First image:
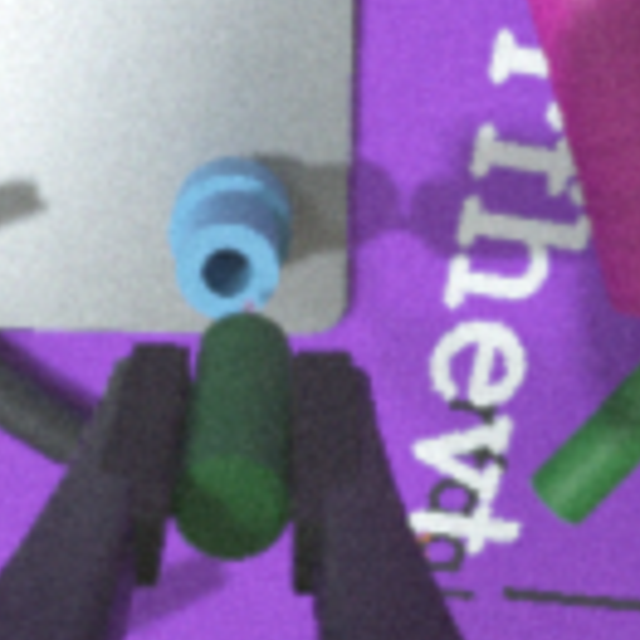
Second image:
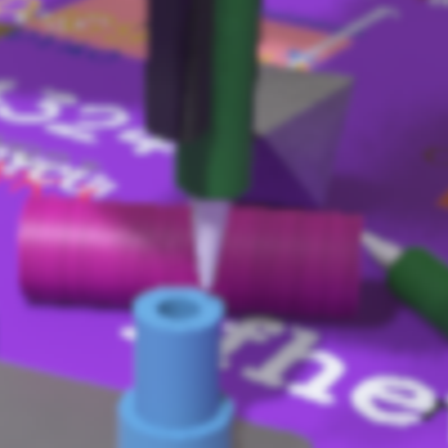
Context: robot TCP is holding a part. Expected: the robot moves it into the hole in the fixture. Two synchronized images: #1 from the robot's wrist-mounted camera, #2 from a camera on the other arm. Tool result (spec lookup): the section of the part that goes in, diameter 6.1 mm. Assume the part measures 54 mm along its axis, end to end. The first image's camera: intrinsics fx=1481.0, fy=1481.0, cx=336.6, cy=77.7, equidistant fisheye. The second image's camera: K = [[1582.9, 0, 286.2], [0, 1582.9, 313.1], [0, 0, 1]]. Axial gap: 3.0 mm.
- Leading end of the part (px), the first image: x=249, y=304
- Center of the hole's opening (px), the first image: x=227, y=272
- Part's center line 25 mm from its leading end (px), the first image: x=241, y=385
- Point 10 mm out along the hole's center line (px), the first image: x=225, y=298
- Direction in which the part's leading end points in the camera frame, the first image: [-0.02, -0.20, 0.98]
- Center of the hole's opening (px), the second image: x=178, y=308
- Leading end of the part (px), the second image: x=206, y=286
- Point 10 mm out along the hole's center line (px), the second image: x=180, y=246
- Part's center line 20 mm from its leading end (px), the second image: x=212, y=158
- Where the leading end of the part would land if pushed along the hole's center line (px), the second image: x=205, y=304
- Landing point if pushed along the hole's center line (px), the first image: x=249, y=296

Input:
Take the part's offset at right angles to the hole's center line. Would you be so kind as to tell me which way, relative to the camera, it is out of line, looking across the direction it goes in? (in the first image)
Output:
Away from the camera

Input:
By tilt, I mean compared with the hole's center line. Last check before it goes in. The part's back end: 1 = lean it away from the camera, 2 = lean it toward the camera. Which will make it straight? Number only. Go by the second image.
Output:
1

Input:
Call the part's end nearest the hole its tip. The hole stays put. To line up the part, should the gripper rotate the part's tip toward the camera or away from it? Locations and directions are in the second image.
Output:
Rotate the tip 2° toward the camera.
